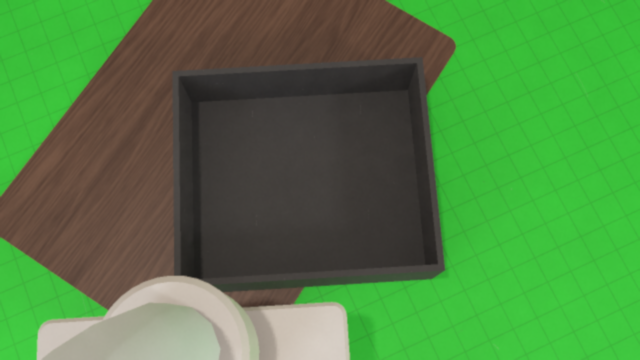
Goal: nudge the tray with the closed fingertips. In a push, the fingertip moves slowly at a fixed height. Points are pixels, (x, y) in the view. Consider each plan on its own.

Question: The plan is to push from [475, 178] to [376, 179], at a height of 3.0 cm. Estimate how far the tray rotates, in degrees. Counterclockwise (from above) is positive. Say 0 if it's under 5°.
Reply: 0

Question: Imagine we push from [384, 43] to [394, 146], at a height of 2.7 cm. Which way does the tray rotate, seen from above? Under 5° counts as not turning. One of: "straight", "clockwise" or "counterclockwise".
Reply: clockwise

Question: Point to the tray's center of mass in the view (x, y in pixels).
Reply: [304, 180]
